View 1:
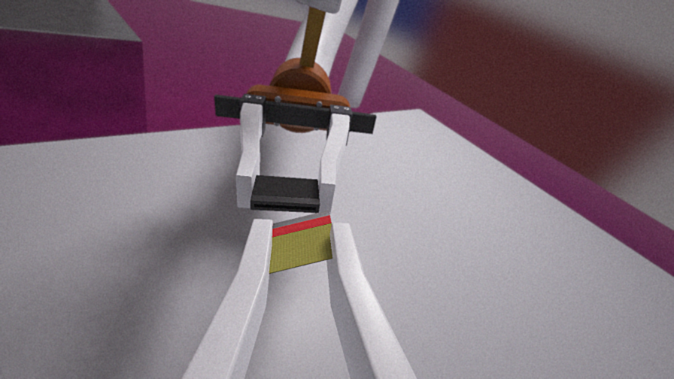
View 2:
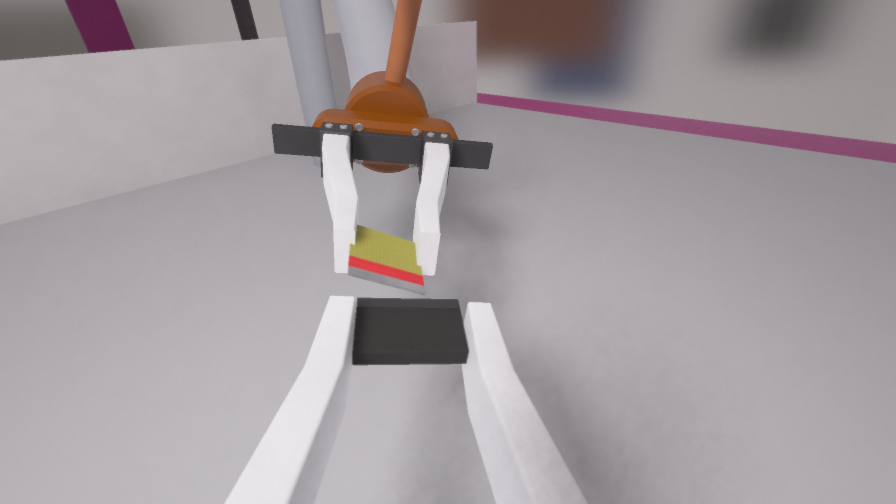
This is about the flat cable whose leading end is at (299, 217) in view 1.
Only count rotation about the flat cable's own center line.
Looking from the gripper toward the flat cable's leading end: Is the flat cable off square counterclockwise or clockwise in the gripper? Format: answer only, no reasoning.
counterclockwise
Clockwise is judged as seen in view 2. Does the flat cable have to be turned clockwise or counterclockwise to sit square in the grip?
counterclockwise
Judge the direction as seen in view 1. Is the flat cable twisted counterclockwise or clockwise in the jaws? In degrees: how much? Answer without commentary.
counterclockwise, 19°
